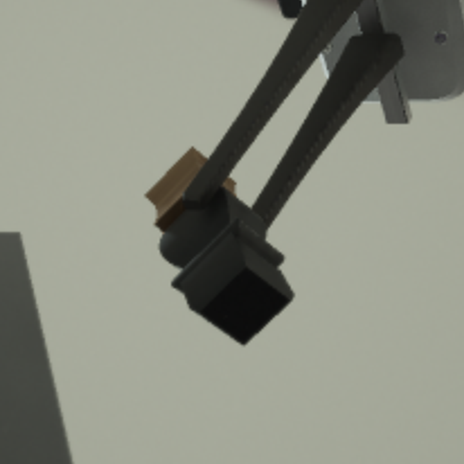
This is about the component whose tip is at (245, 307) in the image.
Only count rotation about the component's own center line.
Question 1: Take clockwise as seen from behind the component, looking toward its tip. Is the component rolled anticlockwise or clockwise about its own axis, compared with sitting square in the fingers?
Clockwise
